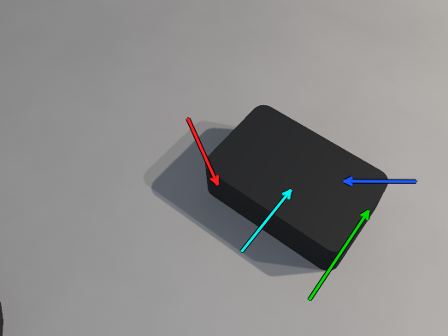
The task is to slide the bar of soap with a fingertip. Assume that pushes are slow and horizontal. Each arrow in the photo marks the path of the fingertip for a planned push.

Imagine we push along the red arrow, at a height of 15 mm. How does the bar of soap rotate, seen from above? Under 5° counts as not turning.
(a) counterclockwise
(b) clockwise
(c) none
a

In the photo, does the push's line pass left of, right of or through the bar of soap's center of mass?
Left of it

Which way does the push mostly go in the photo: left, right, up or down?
down
